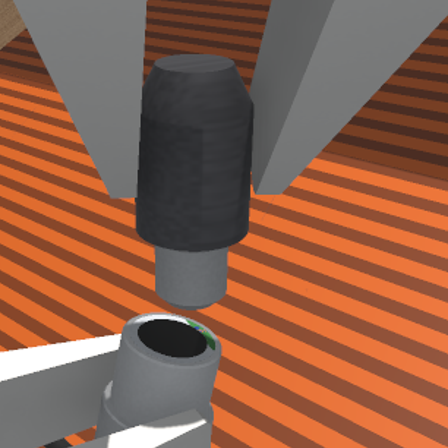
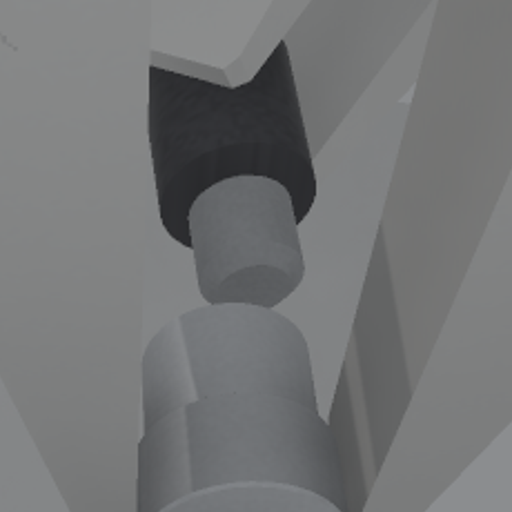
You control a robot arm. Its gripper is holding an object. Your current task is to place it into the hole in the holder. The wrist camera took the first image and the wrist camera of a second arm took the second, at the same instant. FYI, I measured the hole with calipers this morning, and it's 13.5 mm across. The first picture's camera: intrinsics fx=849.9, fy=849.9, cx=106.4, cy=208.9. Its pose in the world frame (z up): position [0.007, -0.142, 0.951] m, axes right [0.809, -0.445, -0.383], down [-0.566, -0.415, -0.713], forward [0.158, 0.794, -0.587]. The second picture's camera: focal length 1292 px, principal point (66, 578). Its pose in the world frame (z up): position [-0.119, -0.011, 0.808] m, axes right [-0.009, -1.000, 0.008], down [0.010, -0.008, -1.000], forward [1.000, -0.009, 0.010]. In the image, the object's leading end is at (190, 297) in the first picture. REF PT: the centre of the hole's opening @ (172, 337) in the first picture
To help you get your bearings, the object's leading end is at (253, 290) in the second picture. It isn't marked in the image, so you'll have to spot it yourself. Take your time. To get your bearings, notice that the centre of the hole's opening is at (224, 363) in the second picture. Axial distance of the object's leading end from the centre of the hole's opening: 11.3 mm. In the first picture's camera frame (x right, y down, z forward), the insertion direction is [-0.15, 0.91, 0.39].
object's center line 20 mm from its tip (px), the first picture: (192, 194)
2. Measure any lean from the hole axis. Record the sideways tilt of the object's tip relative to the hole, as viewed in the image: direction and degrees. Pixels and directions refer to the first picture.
Right, 10°
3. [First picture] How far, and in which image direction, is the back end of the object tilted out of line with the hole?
10° to the left
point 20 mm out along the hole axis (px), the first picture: (192, 243)
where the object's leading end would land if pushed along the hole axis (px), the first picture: (178, 350)
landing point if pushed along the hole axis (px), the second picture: (261, 356)
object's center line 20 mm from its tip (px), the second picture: (231, 164)
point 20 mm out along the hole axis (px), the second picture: (213, 248)
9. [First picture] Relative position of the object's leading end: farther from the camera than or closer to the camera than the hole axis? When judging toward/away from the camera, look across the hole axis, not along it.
closer
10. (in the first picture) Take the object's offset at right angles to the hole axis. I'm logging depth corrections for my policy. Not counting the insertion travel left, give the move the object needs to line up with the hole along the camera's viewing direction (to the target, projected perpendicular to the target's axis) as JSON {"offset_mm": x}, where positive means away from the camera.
{"offset_mm": 4.0}
